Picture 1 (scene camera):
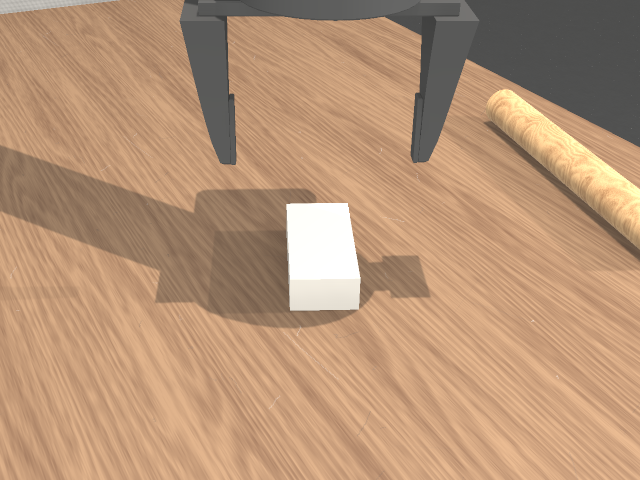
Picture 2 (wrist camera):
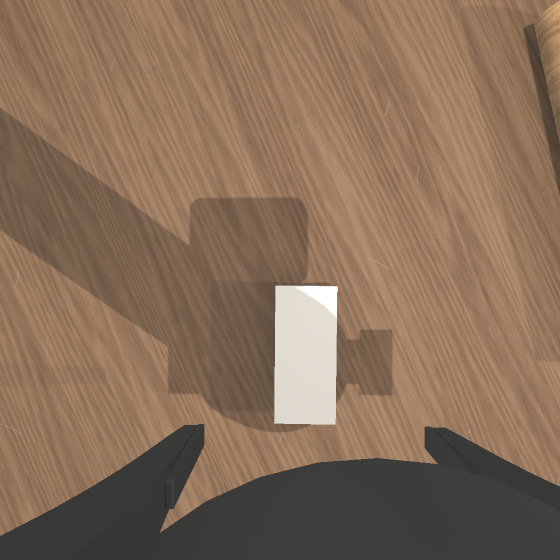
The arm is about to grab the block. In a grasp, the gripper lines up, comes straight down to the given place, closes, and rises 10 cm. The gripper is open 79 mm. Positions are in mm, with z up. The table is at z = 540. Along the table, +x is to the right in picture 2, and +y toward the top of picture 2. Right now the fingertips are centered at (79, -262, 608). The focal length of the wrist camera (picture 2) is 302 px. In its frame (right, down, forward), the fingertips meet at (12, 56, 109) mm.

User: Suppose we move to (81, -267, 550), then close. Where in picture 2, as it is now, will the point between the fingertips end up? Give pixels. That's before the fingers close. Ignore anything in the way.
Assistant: (307, 389)

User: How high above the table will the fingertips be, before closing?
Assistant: 10 mm

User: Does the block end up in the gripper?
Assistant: Yes

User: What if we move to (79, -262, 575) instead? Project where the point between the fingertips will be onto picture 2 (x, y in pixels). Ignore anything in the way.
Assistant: (307, 398)

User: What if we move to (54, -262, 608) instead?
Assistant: (243, 434)

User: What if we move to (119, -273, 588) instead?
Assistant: (403, 439)

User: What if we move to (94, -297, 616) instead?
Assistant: (359, 555)
